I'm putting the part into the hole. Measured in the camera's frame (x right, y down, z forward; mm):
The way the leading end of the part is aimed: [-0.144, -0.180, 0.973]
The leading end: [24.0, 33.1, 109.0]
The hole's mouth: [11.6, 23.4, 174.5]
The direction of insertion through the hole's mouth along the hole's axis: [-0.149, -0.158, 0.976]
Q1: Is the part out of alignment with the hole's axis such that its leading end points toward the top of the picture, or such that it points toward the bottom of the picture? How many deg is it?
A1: 1° up
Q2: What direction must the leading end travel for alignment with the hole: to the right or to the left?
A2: left
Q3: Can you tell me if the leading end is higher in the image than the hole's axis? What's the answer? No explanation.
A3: yes
